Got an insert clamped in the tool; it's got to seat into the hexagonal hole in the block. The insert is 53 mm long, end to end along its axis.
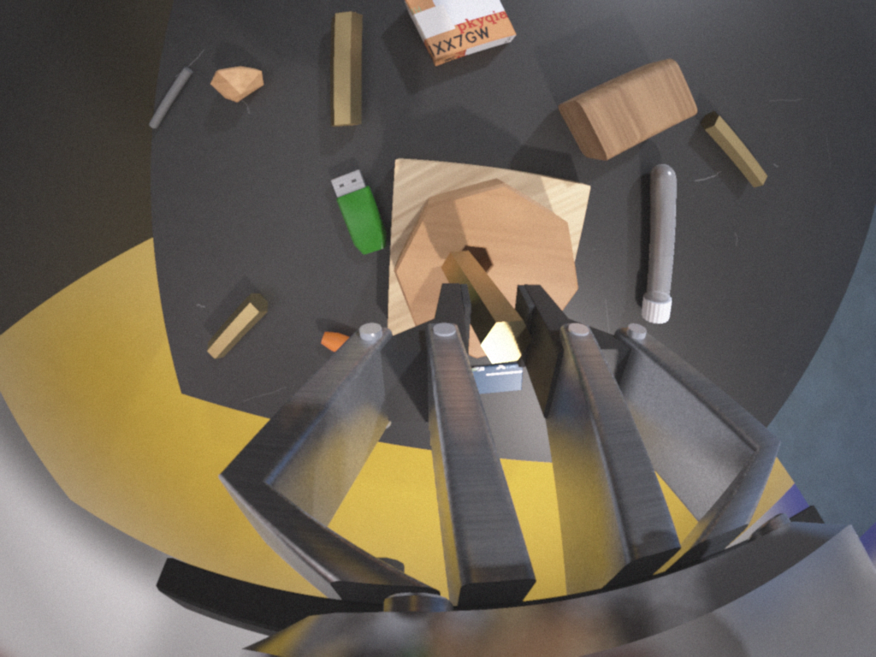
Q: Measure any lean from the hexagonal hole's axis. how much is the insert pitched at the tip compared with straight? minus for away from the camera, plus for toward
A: +4°
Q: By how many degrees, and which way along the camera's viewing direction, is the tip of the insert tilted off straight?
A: 4° toward the camera
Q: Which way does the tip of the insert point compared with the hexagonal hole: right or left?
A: Left
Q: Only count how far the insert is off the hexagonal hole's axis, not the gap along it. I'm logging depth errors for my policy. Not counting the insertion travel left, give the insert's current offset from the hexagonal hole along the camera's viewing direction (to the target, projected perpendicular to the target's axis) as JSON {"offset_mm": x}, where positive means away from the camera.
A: {"offset_mm": -2}
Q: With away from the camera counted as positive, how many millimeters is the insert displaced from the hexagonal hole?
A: -2 mm
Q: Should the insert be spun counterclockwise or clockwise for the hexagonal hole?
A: Clockwise
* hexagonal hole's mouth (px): (473, 263)
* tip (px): (459, 266)
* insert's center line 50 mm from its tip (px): (503, 336)
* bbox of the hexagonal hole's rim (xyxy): [454, 246, 491, 279]
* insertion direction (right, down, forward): [0.00, -0.50, 0.87]
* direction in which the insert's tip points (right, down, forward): [-0.18, -0.51, 0.84]
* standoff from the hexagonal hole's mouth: 7 mm
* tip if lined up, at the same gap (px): (474, 268)
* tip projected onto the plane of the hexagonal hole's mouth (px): (458, 260)
